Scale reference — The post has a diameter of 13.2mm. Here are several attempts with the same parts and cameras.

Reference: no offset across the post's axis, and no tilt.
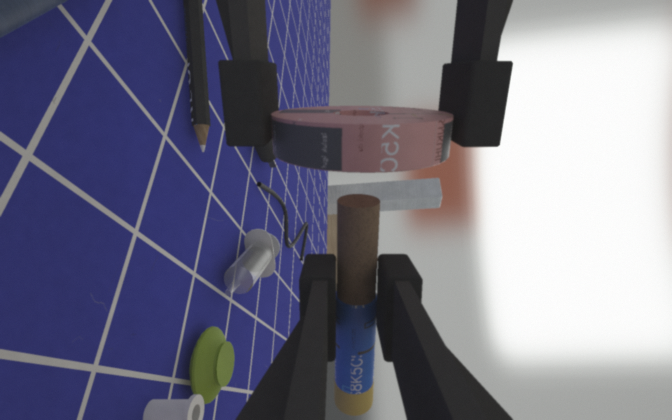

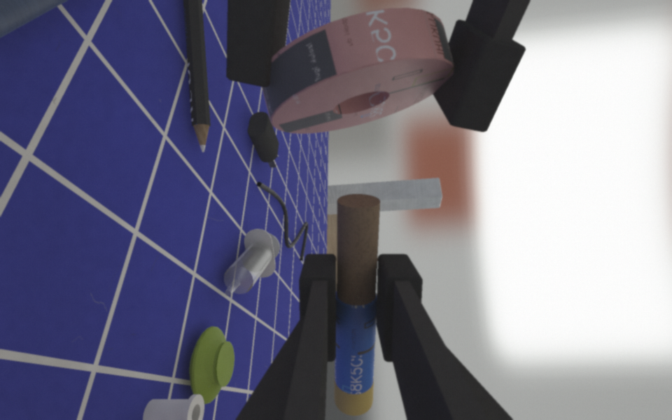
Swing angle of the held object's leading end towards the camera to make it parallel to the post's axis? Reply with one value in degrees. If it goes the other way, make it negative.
-20
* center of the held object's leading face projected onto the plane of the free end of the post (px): (358, 203)

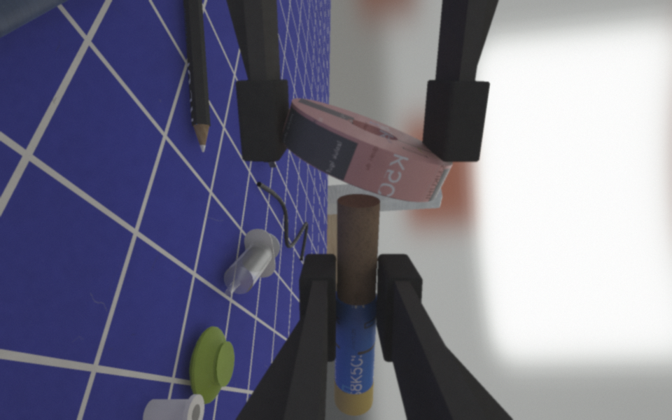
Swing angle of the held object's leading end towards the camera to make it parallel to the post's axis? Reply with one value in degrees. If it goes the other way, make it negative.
1
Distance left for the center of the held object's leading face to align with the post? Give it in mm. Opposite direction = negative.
-0.1
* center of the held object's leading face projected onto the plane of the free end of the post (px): (358, 196)

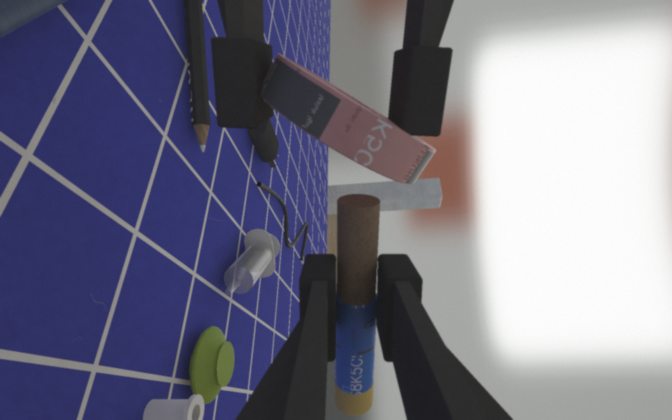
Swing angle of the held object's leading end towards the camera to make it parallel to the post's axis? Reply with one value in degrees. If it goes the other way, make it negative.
-2
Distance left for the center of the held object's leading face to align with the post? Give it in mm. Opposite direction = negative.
-6.0
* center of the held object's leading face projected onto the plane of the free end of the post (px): (339, 201)

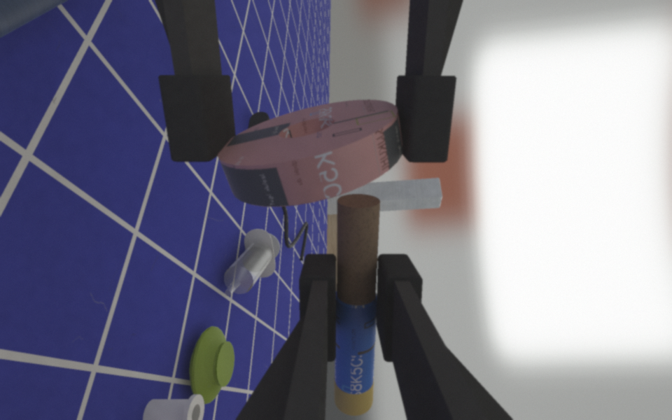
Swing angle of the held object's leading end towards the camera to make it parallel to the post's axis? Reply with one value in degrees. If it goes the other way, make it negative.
8
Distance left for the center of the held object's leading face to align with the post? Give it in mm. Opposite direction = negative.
-12.7
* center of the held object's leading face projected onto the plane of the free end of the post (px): (317, 202)
